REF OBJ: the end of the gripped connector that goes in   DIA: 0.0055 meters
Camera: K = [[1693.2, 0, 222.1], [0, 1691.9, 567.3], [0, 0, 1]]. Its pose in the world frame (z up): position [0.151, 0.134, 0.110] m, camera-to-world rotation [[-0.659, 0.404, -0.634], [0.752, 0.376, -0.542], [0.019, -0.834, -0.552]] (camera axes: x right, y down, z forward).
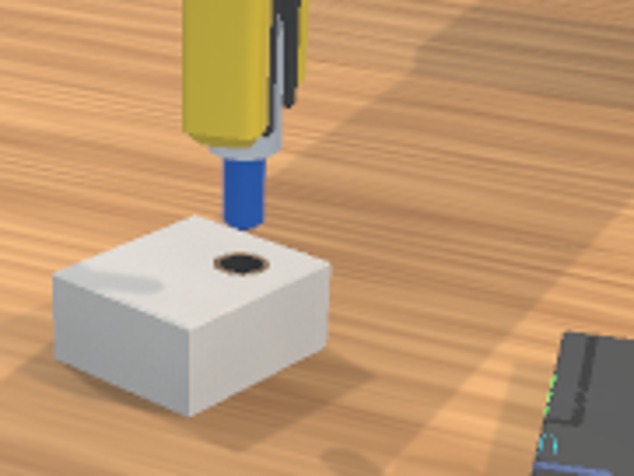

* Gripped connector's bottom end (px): (243, 224)
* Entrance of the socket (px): (241, 264)
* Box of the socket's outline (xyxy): [219, 255, 263, 272]
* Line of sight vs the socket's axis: 67°
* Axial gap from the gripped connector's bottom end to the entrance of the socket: 11.0 mm
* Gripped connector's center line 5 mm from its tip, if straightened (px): (244, 188)
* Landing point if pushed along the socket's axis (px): (241, 300)

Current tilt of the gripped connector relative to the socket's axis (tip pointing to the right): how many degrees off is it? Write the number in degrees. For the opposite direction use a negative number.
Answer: 1

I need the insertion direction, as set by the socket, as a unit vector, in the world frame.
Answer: [0.00, 0.00, -1.00]

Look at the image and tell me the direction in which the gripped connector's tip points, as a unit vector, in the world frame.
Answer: [-0.06, -0.03, -1.00]

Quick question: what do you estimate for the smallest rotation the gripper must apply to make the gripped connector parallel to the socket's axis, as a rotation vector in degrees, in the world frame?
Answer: [1, -3, 0]

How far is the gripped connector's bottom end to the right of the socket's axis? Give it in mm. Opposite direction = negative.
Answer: 0.2

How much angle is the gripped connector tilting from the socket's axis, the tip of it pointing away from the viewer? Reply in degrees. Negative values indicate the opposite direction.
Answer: 3

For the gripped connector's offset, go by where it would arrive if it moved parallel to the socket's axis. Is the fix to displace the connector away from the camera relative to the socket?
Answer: Yes

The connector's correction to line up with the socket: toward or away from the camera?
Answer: Away

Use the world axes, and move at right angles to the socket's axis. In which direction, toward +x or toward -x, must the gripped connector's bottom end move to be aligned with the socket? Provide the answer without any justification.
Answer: -x

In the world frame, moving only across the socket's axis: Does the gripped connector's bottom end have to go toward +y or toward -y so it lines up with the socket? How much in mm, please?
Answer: -y, 8.2 mm
